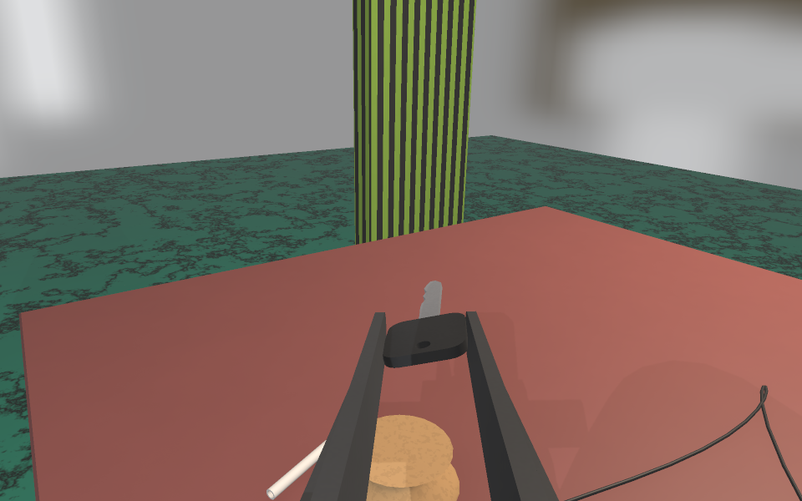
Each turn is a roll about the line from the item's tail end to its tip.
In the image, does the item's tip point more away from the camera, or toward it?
Away
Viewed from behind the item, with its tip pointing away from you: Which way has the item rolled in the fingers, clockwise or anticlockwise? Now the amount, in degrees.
12° anticlockwise
